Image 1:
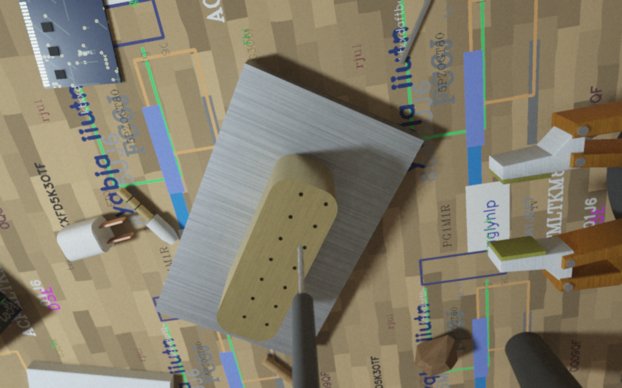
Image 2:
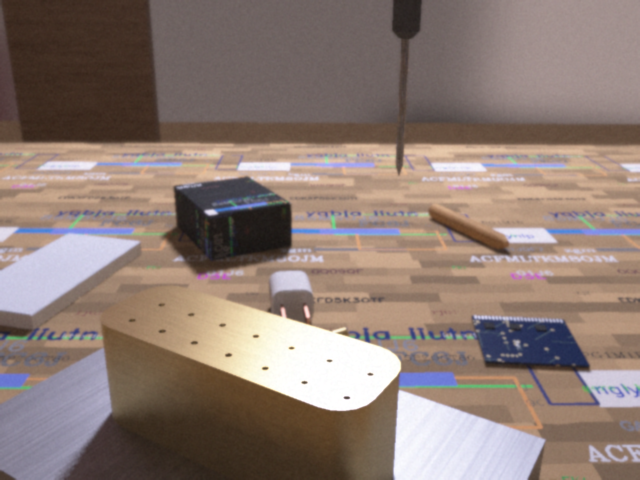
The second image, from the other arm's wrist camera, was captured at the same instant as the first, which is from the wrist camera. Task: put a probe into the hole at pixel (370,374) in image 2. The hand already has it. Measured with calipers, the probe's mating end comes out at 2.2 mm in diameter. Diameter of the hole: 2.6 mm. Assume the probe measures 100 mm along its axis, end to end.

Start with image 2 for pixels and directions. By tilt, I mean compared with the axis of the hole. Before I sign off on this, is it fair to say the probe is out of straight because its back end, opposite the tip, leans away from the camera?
No
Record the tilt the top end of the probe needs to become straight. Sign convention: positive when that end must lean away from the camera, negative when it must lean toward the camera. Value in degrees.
2°
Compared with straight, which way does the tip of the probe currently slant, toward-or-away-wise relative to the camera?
Away from the camera
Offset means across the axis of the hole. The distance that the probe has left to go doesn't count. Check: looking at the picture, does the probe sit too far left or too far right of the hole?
Too far right
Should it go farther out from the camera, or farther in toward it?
Farther out from the camera, 1.0 mm.
